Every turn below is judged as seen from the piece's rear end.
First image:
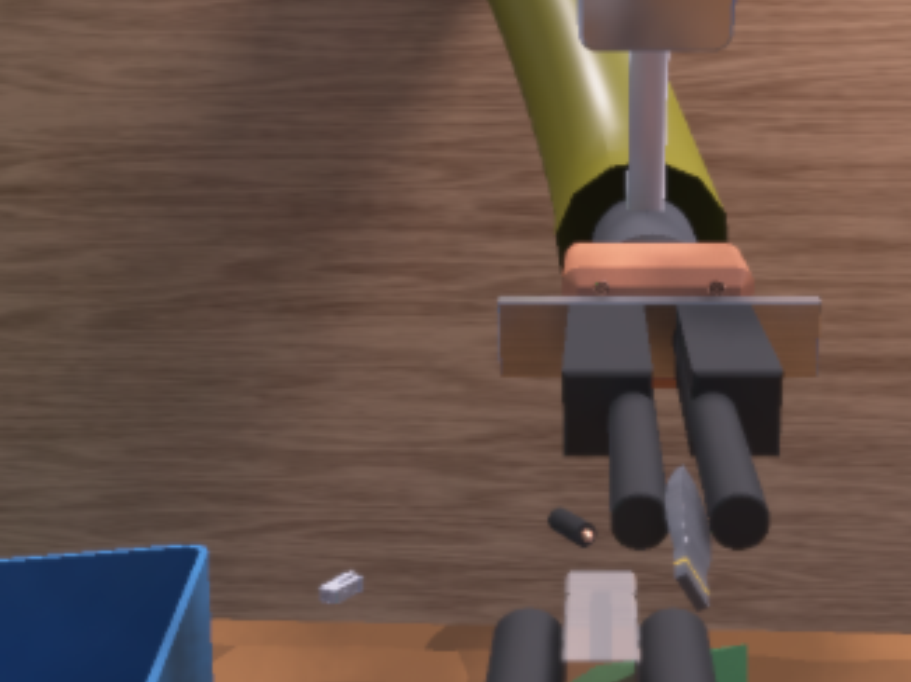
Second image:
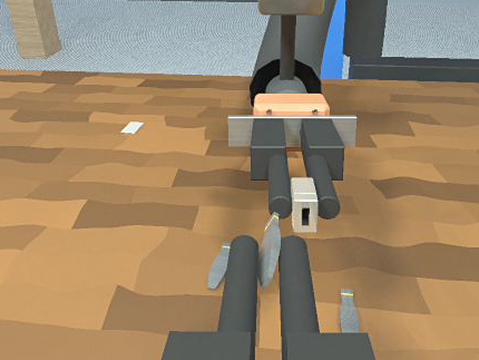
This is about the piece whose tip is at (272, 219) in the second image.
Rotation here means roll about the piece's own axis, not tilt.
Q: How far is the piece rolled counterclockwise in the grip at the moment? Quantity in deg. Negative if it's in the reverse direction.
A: -31

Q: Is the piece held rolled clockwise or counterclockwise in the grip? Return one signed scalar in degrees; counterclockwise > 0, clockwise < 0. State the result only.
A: -31

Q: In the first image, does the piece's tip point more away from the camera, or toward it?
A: Toward
